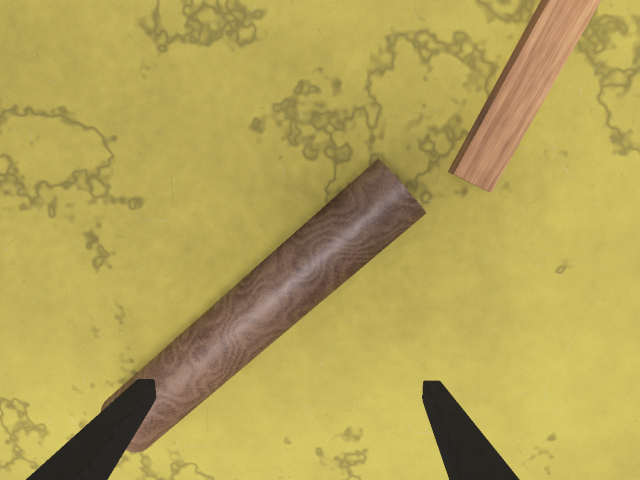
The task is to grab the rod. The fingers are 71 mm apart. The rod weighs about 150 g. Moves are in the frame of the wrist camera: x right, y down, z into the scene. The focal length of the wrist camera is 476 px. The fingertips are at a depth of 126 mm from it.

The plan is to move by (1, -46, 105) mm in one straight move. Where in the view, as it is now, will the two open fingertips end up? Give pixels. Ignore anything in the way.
(232, 227) and (378, 227)

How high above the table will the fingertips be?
46 mm

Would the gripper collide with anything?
No.

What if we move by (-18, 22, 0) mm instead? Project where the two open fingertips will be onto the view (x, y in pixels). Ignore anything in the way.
(87, 469) and (353, 471)

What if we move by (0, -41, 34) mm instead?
(190, 236) and (400, 236)

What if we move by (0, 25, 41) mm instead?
(195, 424) and (397, 425)

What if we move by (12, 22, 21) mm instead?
(219, 437) and (447, 439)

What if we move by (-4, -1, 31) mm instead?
(177, 357) and (391, 358)

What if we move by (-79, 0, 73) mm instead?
(26, 334) and (195, 335)

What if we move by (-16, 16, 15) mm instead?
(118, 425) and (356, 426)
